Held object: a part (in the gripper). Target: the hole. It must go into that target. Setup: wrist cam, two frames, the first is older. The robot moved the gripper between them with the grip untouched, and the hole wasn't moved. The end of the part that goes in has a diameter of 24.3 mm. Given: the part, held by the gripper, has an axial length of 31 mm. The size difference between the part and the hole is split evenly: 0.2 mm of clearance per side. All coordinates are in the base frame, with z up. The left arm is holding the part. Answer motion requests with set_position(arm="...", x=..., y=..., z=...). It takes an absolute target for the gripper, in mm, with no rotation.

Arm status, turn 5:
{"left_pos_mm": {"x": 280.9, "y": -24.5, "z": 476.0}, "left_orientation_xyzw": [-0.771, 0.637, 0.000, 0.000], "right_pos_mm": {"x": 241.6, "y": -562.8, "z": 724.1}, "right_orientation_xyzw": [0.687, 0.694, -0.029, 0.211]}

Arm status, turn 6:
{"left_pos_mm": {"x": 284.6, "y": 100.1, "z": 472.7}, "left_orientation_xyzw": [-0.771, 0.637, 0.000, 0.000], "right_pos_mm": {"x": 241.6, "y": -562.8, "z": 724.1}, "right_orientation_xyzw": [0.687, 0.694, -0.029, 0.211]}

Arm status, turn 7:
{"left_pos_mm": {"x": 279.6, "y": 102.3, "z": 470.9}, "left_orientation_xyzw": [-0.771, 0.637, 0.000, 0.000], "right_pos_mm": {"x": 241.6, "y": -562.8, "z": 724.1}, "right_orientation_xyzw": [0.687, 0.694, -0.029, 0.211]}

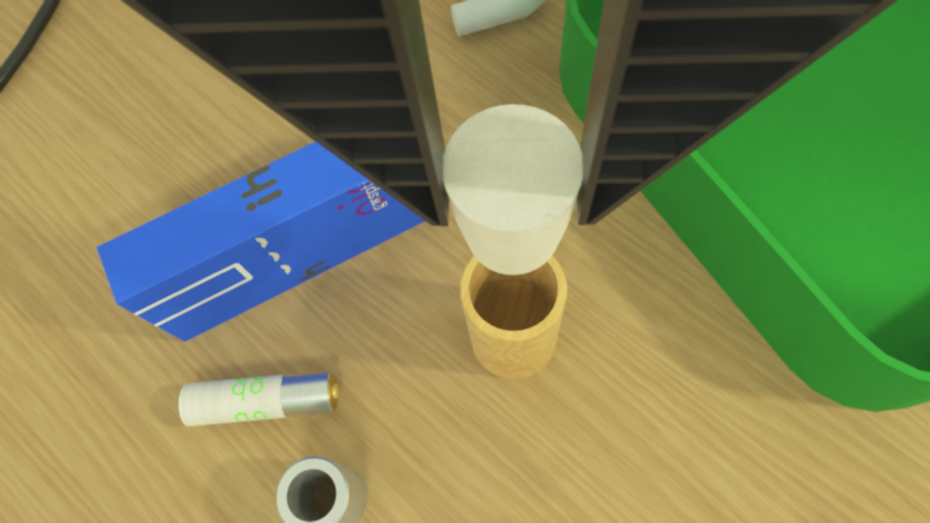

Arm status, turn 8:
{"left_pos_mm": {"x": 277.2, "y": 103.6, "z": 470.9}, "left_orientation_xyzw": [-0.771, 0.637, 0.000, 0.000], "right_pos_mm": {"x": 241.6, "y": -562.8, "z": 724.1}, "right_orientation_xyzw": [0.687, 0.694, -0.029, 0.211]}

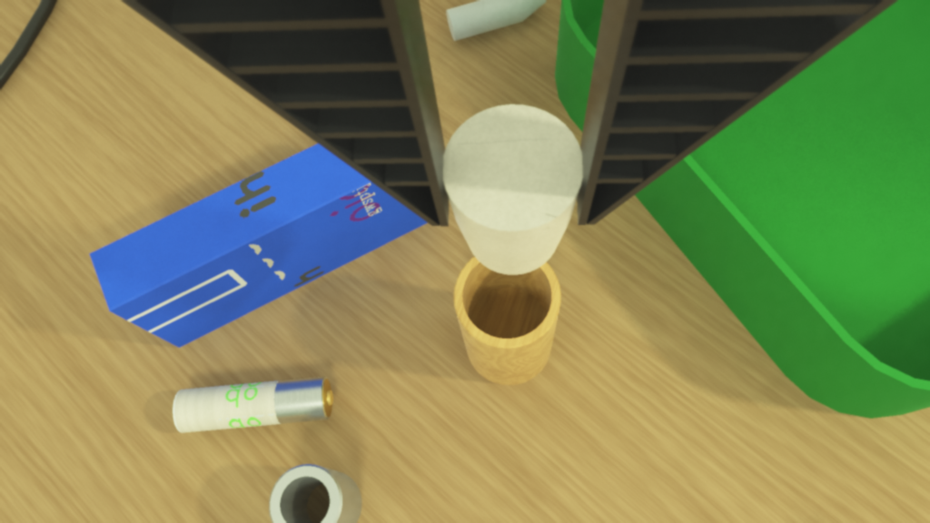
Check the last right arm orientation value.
[0.687, 0.694, -0.029, 0.211]

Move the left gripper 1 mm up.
set_position(arm="left", x=277.2, y=103.6, z=471.9)
